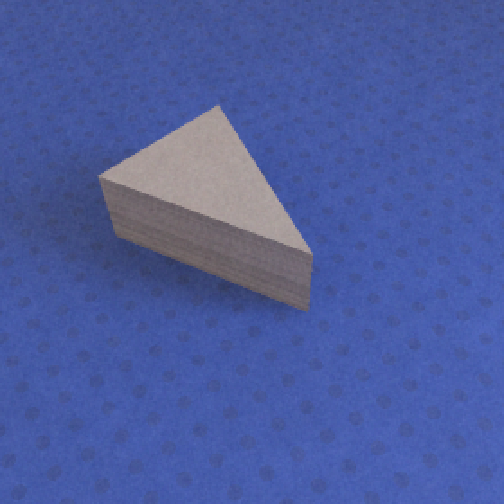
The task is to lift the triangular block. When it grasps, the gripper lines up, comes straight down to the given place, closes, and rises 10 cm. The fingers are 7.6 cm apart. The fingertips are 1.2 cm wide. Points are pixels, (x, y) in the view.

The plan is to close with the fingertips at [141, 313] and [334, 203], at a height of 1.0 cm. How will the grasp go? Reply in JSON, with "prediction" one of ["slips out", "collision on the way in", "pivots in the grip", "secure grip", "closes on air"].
{"prediction": "secure grip"}
